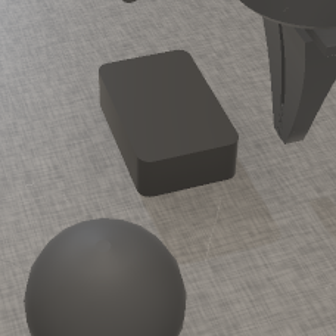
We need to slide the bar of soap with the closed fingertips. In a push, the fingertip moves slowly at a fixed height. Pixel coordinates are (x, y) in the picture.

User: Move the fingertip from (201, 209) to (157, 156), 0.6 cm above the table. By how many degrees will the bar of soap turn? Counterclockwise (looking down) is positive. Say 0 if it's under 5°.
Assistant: -9
